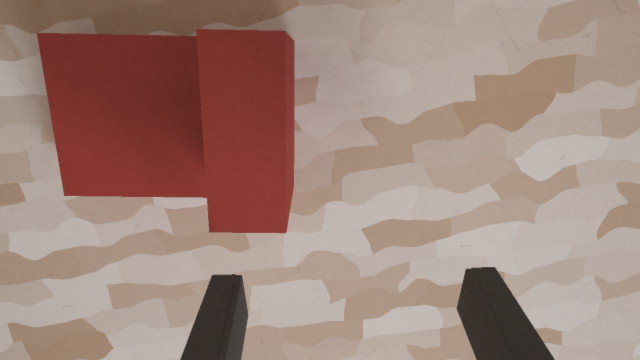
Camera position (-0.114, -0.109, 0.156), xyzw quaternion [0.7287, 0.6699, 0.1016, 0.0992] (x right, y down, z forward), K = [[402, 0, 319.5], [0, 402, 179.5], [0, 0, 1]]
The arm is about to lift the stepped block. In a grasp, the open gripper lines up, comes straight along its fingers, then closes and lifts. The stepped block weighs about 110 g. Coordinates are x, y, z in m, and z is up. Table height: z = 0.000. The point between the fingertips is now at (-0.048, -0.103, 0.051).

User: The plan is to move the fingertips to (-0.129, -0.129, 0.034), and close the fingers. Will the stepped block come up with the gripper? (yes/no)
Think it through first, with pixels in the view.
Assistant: Open fingertips: (127, 17) and (354, 11)
Their height above the table: 0.034 m
Way in: clear.
The fingers overlap it by 0.017 m from their tips.
Width at the pads: 0.022 m
Once gripped, the pads press on it head-on.
Weight: about 110 g
Center of mass: (200, 120)
The pads can hold that.
Answer: yes

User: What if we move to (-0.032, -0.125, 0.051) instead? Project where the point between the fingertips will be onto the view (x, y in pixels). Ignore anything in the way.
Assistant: (284, 343)
